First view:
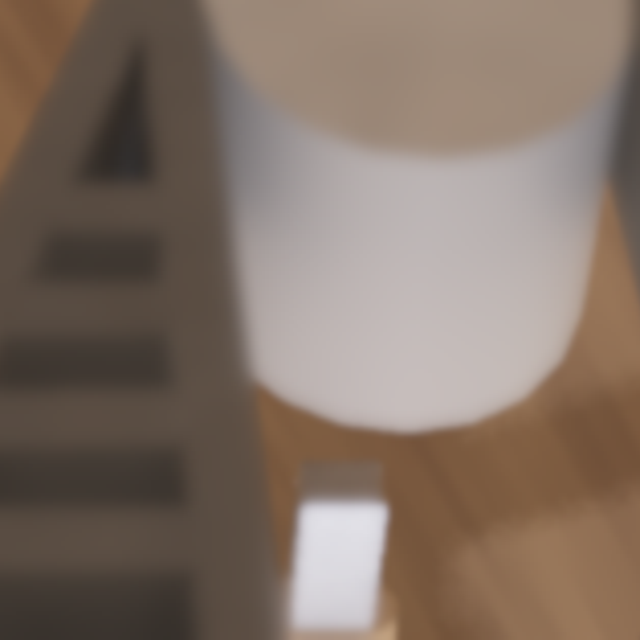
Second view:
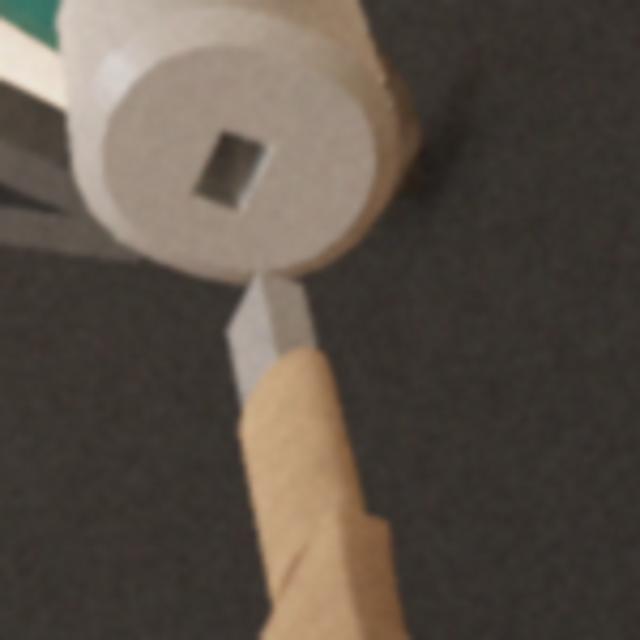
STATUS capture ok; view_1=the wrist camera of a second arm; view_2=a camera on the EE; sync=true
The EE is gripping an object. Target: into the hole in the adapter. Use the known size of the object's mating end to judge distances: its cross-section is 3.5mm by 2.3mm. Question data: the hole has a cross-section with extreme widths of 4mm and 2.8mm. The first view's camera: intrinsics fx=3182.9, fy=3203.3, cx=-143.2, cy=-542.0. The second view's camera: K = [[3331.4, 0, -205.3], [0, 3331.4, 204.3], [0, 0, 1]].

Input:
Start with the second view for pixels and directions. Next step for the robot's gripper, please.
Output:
It's lined up and straight, so slide it straight in.
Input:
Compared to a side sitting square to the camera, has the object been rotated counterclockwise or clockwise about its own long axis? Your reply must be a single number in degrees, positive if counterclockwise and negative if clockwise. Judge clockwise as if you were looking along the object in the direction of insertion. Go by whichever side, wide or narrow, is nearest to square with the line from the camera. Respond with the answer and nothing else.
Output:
-35.2
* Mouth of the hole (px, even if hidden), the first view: [360, 260]
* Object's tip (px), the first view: [342, 483]
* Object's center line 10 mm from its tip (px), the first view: [328, 609]
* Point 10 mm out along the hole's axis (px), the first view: [345, 406]
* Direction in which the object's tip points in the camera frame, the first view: [-0.04, -0.77, -0.64]
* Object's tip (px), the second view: [264, 306]
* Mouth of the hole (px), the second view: [232, 172]
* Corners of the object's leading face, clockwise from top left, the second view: [257, 268], [301, 283], [270, 344], [227, 328]
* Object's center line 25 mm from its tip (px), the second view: [324, 584]
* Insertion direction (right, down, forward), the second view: [0.03, -0.43, 0.90]
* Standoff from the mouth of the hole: 15.7 mm
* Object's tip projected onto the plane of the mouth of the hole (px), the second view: [234, 168]
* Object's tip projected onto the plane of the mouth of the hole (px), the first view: [366, 259]
